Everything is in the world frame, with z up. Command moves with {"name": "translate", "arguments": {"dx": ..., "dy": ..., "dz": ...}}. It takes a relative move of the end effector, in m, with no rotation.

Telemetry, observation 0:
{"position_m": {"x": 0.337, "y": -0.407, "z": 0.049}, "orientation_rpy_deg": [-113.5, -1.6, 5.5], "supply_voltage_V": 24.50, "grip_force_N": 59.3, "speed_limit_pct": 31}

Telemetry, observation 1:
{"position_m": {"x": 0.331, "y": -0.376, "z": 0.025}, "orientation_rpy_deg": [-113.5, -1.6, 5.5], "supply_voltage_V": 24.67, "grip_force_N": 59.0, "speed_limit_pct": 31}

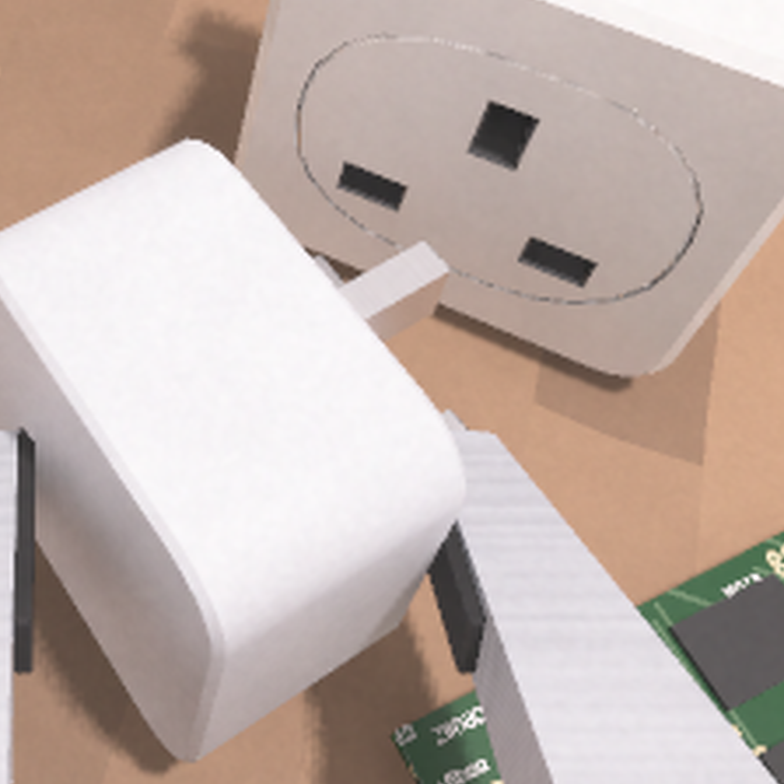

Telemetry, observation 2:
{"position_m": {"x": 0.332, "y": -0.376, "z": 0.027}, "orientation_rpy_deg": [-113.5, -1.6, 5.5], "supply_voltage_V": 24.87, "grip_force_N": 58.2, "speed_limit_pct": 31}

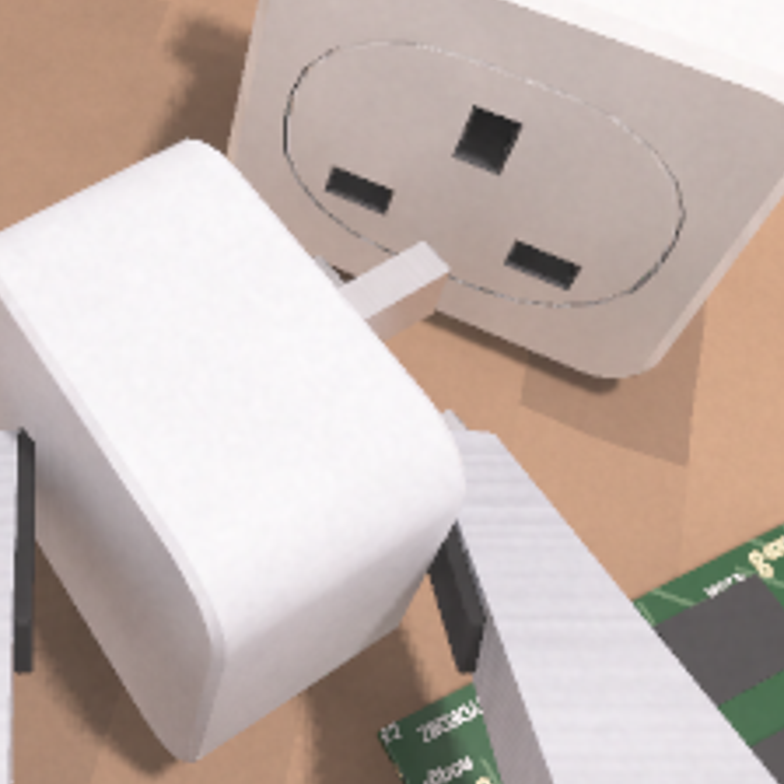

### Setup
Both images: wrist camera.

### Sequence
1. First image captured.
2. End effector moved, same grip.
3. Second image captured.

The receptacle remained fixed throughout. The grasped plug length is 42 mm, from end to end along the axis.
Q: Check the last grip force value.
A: 58.2 N
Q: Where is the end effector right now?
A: {"x": 0.332, "y": -0.376, "z": 0.027}
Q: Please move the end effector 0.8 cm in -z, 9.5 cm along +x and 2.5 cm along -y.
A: {"name": "translate", "arguments": {"dx": 0.095, "dy": -0.025, "dz": -0.008}}
